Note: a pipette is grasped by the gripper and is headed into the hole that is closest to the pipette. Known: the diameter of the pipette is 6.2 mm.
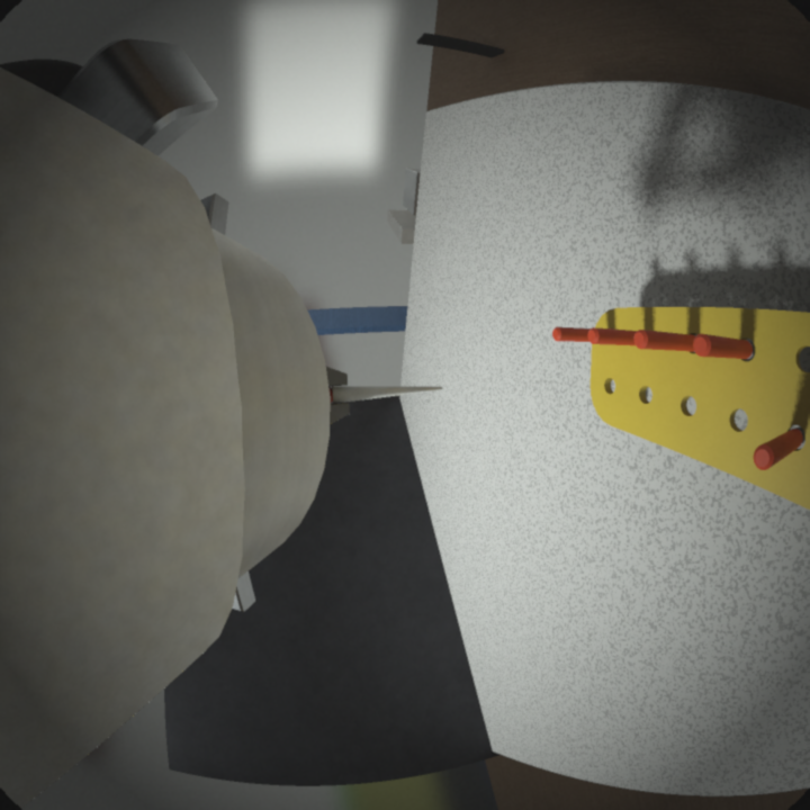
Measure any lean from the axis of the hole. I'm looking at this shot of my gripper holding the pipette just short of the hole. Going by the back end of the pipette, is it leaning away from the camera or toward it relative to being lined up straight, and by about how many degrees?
Toward the camera, 6°
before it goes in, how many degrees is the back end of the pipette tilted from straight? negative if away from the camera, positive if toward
+6°
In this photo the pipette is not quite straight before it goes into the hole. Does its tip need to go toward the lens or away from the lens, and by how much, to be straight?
Toward the lens, 6°
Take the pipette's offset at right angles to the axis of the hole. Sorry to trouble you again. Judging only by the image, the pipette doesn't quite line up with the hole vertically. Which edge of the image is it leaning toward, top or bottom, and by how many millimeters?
Top, 3.1 mm
